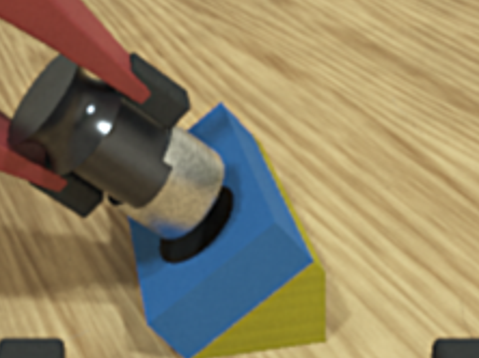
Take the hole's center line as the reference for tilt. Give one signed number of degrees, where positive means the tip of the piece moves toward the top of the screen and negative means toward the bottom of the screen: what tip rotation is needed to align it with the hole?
-9
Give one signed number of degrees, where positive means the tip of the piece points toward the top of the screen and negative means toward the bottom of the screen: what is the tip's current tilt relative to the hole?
9
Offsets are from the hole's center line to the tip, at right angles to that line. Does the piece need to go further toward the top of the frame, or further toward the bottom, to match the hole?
Further toward the bottom
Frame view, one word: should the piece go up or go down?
down
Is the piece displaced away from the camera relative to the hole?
No
